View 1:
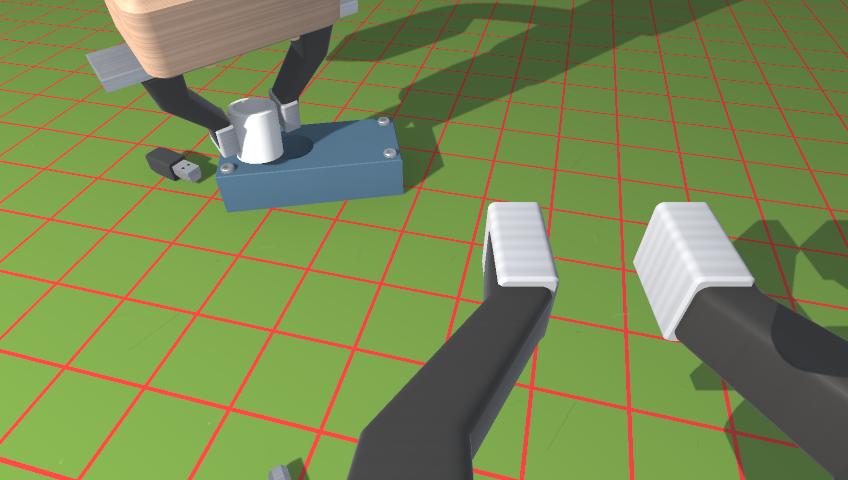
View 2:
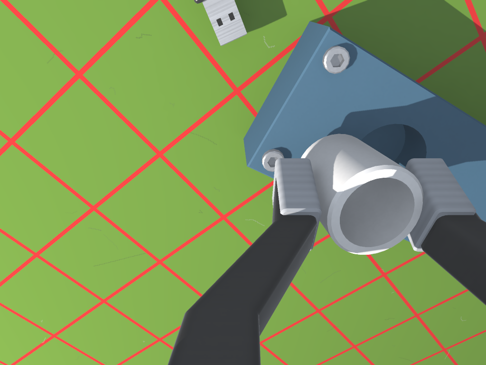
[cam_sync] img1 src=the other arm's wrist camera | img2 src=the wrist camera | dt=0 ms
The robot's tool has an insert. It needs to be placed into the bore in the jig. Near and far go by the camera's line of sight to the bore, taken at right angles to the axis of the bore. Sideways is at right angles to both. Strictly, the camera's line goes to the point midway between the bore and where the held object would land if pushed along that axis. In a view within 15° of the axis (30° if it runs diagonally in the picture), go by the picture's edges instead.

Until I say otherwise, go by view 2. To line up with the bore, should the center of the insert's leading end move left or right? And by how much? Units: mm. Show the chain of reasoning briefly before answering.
Leading end at x=334, y=172, bore at x=387, y=160
Gap along the axis ≈ 4.1 mm
Pushed straight in, it lands at x=330, y=165
Its miss has a component of 48.3 px left
Scale that way ≈ 3.57 px/mm
Offset = 48.3 / 3.57 = 13.5 mm
=> Right, 13.5 mm

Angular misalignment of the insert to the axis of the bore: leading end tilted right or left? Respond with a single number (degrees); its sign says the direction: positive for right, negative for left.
-7
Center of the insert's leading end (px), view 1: x=260, y=152
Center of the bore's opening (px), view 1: x=291, y=146
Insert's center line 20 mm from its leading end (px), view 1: x=253, y=114
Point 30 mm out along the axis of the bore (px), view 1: x=280, y=93
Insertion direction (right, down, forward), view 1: [0.00, 0.72, 0.70]
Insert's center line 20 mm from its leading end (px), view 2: x=367, y=204
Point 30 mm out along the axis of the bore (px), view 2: x=446, y=219
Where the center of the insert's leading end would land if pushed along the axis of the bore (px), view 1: x=262, y=159
